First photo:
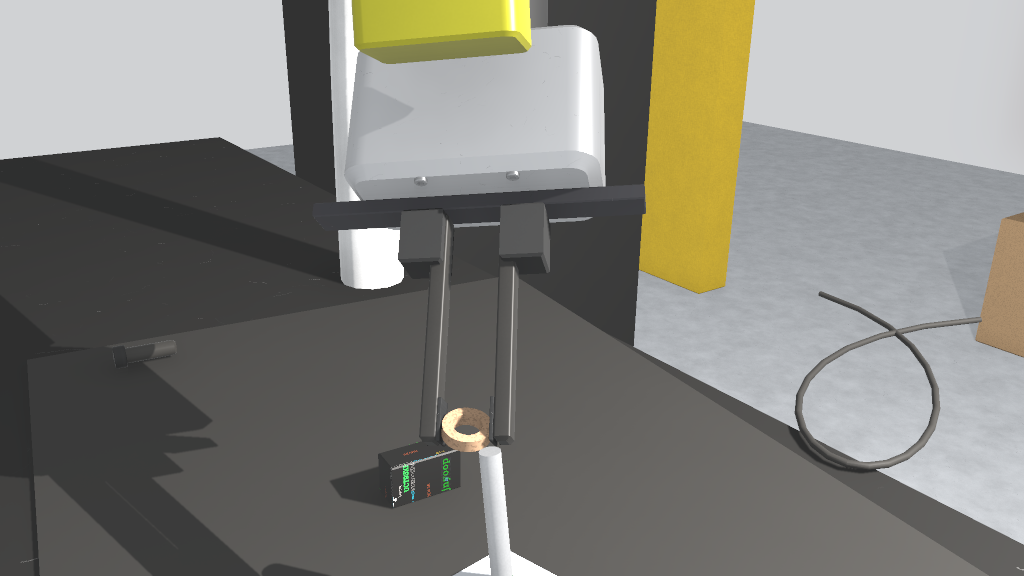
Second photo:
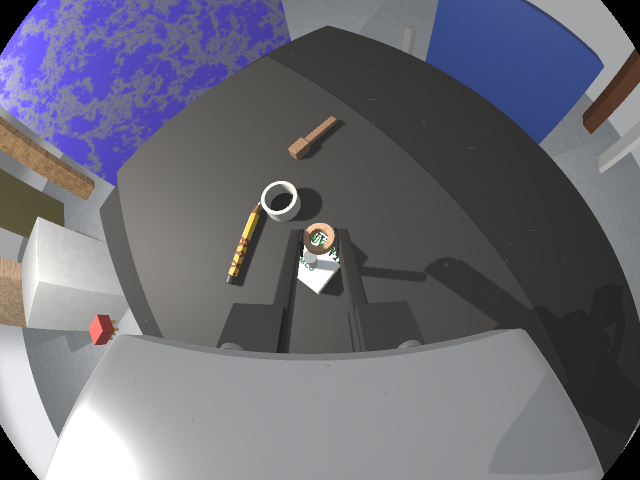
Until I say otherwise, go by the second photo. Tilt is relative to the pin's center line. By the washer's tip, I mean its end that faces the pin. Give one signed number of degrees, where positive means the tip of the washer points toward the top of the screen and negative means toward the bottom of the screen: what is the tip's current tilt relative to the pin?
-16
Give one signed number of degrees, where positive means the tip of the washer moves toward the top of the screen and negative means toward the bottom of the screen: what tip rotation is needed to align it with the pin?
16
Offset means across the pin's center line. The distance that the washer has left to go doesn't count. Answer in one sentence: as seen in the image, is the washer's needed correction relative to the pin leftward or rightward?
Its needed correction is leftward.
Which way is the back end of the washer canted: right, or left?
It's canted left.
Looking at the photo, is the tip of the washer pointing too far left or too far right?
It's pointing too far right.
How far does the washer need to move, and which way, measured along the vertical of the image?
7.6 mm toward the bottom
